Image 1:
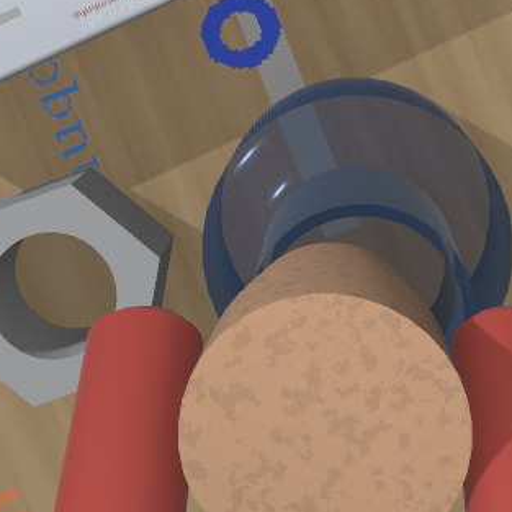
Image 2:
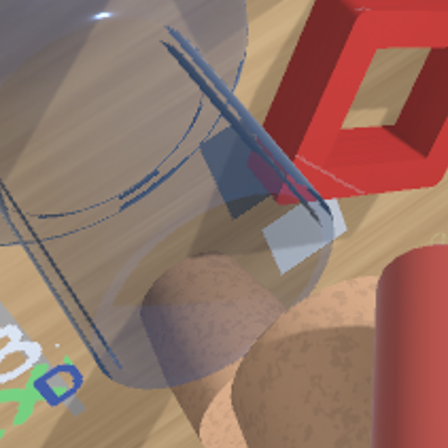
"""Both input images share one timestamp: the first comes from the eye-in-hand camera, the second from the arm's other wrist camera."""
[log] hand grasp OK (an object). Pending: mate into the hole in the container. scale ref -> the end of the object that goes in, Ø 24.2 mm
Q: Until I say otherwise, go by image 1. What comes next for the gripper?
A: Swing the object's rear end 2 degrees to the near side, pivoting on its leading end. Shift the object 3.7 mm right and 2.9 mm to the far side. Then guide it straight in.
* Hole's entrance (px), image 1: (362, 317)
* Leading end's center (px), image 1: (330, 329)
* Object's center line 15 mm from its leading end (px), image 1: (327, 382)
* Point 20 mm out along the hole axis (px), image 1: (365, 372)
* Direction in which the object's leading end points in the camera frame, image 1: [0.01, -0.12, 0.99]
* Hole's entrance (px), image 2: (218, 288)
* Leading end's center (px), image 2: (323, 353)
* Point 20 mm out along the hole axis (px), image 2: (325, 433)
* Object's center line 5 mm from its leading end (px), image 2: (350, 391)
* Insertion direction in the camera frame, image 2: [-0.58, -0.59, 0.56]
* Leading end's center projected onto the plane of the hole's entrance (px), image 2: (246, 254)
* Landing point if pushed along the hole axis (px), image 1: (331, 294)
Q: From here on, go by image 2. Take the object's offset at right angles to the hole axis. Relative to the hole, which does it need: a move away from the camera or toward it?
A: away
